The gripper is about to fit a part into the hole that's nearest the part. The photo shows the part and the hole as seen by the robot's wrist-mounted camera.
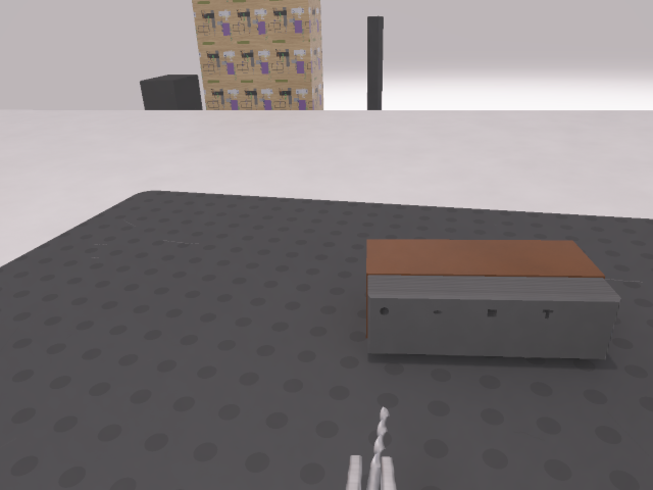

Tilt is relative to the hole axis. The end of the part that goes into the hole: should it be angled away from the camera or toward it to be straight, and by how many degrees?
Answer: Toward the camera, 10°
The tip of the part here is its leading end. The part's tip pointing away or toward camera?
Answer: away
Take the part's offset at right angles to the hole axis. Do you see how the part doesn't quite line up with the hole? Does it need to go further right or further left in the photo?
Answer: It needs to go further right.
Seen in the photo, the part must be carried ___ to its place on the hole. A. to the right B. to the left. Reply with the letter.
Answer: A
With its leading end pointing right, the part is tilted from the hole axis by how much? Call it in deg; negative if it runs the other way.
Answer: 7
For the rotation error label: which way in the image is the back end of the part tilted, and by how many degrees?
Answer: Left, 7°
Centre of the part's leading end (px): [385, 410]
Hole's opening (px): [384, 311]
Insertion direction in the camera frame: [0.08, -0.42, 0.90]
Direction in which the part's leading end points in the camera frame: [0.21, -0.26, 0.94]
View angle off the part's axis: 34°
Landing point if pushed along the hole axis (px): [381, 312]
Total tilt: 12°
